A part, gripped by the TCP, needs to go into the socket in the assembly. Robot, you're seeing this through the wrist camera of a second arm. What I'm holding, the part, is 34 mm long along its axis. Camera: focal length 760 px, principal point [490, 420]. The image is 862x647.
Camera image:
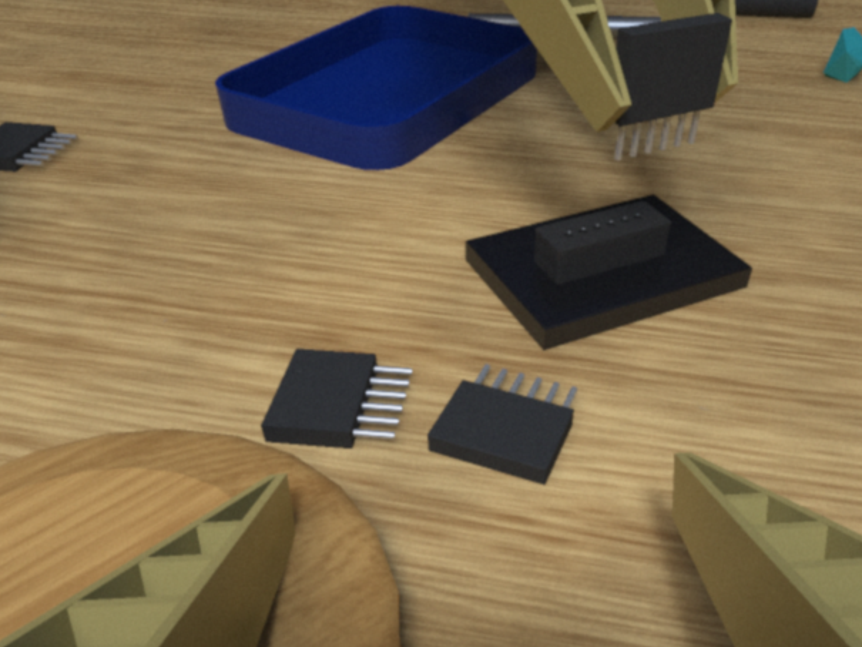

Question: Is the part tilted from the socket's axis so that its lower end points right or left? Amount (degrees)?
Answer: 0°
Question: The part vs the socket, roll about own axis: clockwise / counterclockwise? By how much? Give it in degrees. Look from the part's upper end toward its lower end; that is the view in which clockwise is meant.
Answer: 0°
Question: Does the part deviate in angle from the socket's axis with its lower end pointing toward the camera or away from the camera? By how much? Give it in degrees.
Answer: 0°
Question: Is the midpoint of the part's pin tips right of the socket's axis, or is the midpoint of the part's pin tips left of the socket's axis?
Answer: Right
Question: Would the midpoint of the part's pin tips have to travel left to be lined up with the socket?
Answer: Yes
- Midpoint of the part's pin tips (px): [655, 150]
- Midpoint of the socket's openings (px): [603, 225]
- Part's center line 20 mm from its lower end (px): [667, 78]
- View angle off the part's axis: 66°
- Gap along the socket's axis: 25.7 mm
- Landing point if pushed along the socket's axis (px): [642, 230]
